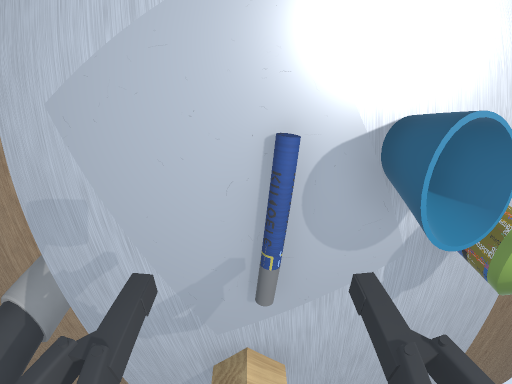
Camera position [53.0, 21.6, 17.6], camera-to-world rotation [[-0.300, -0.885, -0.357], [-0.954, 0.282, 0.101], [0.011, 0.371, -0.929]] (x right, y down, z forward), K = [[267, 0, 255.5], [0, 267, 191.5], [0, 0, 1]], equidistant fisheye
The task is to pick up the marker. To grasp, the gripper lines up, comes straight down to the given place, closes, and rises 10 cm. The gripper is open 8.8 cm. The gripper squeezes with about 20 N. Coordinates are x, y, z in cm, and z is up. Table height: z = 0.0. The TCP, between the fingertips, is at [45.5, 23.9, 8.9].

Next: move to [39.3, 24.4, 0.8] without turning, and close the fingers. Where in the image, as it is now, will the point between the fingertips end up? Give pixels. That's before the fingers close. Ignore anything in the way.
[271, 275]

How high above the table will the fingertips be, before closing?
0.8 cm

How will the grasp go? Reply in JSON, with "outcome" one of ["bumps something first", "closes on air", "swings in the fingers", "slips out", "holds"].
{"outcome": "holds"}

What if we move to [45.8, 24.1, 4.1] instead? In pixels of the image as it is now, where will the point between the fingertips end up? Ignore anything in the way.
[249, 228]

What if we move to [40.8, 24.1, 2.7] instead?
[270, 276]

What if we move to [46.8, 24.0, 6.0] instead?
[243, 230]

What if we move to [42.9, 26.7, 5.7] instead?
[223, 291]
